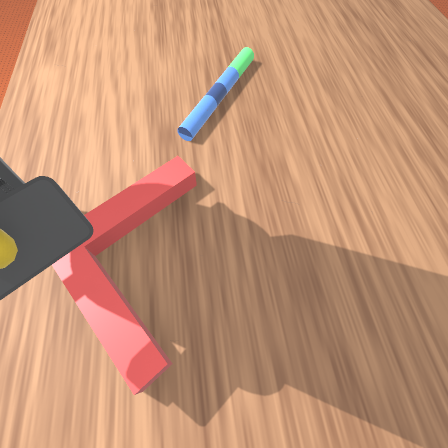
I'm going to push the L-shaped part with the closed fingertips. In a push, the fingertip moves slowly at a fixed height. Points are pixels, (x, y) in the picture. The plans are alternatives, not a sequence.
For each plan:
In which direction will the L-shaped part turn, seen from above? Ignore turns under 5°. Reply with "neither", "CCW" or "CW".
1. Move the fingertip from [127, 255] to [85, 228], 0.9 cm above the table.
neither
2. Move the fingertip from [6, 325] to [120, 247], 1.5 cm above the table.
neither
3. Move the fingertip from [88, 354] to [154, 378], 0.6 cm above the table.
CCW
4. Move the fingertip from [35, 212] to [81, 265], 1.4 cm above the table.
CCW
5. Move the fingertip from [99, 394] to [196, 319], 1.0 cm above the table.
CCW
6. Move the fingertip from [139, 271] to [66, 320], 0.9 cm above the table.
CW
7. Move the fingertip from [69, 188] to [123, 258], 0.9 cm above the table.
neither
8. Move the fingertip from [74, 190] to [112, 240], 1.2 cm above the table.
neither
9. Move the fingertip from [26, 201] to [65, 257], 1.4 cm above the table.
CCW
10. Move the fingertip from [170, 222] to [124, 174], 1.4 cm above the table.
CCW
